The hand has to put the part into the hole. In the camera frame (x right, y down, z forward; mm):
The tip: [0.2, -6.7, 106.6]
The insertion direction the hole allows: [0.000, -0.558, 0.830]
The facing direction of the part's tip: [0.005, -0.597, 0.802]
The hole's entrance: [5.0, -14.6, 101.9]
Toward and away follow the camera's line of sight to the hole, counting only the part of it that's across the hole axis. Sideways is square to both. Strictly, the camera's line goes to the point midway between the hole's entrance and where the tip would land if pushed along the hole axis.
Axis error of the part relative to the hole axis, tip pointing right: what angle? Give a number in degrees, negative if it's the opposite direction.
+0.4
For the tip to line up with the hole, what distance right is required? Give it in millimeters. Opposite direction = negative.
+5
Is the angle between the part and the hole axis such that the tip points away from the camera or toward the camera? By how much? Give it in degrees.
toward, 2.7°
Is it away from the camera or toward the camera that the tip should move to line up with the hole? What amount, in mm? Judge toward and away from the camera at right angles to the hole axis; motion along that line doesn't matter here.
toward, 9 mm
